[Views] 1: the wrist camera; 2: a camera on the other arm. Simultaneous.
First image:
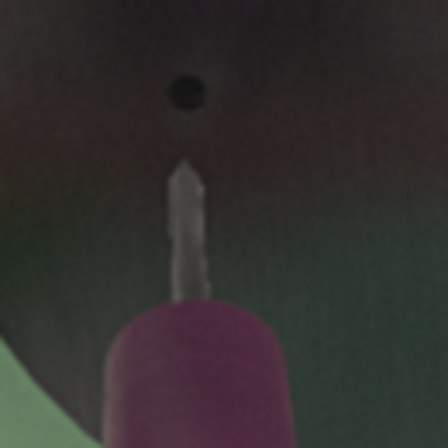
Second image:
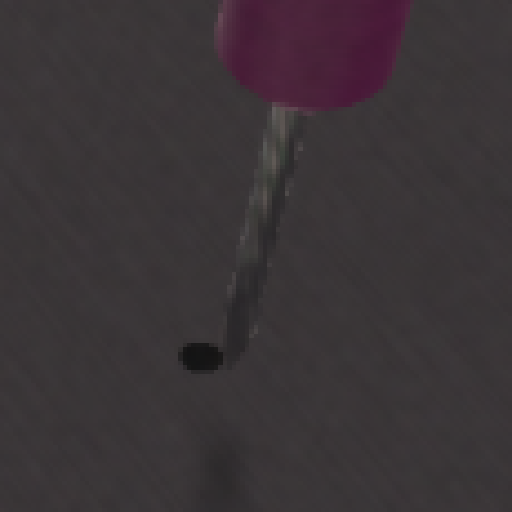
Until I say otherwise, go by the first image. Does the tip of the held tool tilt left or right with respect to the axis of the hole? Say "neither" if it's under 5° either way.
neither
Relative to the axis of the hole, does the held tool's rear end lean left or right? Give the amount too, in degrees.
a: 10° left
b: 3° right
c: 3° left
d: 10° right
b
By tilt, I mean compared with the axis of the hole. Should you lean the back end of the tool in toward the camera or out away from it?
toward
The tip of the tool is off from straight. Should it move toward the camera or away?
away
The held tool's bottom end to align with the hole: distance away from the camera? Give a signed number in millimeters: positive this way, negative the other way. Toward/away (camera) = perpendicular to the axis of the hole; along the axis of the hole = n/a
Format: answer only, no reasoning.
-4.6
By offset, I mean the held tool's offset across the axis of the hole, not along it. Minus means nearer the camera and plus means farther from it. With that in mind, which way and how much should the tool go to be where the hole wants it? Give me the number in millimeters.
-4.6 mm
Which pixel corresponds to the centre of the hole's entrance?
(187, 93)
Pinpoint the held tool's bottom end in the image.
(183, 162)
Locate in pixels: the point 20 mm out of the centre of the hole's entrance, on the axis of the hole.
(179, 199)
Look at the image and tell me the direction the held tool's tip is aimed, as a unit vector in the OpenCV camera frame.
[-0.04, -0.36, 0.93]
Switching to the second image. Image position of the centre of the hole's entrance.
(201, 357)
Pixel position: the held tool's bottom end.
(227, 369)
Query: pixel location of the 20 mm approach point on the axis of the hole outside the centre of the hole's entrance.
(224, 124)
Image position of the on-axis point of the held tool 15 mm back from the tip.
(267, 205)
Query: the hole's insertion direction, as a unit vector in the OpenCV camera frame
[0.01, 0.59, 0.80]
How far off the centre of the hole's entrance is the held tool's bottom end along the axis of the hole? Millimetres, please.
2.9 mm
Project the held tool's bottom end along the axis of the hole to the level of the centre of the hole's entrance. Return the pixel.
(224, 400)
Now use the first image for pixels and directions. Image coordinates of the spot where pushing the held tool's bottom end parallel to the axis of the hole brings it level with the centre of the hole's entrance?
(185, 147)
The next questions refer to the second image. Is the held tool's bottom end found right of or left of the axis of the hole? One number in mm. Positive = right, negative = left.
1.9
